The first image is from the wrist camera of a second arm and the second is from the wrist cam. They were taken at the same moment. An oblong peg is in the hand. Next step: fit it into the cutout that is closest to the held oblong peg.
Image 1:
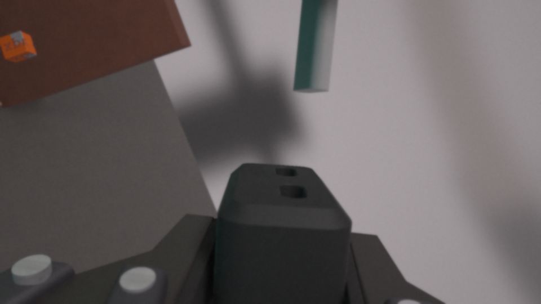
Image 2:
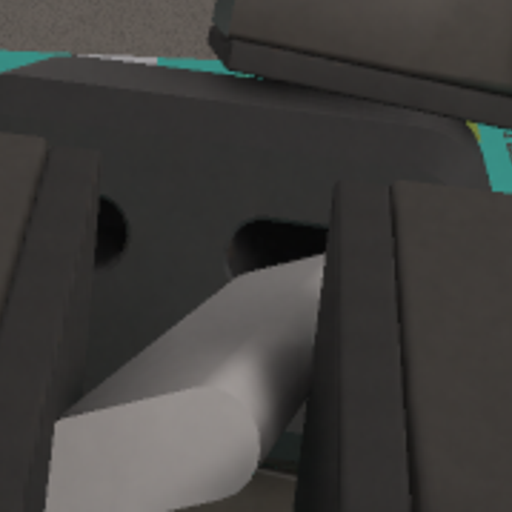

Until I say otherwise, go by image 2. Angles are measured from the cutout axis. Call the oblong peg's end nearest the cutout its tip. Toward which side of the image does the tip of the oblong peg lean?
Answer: Right

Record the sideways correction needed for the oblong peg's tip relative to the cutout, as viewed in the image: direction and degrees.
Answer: Left, 5°

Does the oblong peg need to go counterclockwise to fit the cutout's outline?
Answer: No

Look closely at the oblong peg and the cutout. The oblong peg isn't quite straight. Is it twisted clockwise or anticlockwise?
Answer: anticlockwise

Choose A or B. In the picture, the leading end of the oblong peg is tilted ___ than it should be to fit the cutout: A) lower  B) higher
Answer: A

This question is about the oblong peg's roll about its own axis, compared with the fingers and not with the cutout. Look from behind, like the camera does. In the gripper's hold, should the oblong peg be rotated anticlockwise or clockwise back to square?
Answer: It should be rotated clockwise by 21 degrees.

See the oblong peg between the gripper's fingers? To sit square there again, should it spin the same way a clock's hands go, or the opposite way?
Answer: It should spin the same way as a clock's hands, by 21°.

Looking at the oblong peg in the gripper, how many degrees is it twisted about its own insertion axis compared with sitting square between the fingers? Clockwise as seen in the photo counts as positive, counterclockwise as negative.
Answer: -21°

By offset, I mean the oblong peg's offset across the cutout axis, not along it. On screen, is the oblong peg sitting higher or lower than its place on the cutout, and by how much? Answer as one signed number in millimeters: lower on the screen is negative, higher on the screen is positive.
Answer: +1 mm

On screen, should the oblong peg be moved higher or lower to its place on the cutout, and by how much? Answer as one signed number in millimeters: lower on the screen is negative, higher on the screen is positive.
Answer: -1 mm

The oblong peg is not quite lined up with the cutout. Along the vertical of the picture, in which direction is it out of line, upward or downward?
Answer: Upward

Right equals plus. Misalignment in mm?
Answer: 1 mm

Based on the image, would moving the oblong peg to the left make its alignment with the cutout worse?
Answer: No

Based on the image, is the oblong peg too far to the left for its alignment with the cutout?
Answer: No
